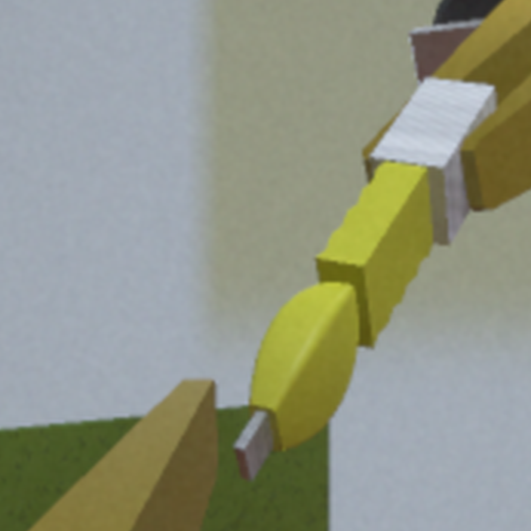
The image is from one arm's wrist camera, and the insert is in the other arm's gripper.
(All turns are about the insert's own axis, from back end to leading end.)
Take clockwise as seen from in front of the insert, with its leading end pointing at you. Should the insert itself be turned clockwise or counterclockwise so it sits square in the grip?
counterclockwise
